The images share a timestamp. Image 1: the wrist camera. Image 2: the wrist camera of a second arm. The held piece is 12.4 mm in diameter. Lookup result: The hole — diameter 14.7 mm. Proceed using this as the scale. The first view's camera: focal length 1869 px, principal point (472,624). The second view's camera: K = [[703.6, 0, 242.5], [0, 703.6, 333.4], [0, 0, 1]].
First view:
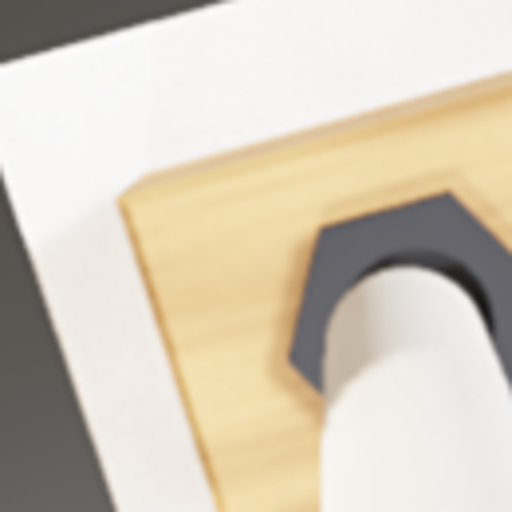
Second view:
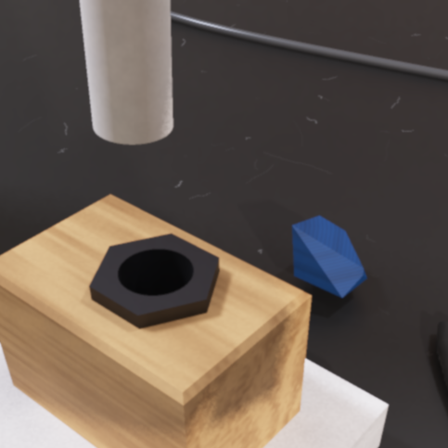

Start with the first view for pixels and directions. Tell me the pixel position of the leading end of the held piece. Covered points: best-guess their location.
(405,348)
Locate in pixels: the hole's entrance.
(417,326)
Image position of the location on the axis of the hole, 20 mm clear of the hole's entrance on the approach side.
(432,361)
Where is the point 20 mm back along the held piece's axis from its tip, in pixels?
(415,404)
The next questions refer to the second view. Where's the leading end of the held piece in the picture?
(133,125)
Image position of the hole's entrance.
(155,271)
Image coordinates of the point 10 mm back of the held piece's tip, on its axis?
(129,62)
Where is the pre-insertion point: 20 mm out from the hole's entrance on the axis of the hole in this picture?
(147,180)
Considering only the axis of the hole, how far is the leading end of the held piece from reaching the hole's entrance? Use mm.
32 mm
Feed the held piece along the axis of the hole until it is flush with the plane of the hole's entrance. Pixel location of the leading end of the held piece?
(149,285)
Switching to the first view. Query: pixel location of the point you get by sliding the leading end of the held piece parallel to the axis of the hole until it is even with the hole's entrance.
(386,294)
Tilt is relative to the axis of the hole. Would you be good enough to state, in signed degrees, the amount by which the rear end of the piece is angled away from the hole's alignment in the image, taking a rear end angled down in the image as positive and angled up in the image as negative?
+1.8°
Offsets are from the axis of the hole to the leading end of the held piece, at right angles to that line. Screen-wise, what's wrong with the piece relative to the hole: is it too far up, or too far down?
It's too far up on the screen.
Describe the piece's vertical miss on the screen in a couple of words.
Too far up
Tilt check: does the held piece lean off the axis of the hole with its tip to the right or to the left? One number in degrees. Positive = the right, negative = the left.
1.2
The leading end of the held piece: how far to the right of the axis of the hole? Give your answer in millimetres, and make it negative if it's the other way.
-3
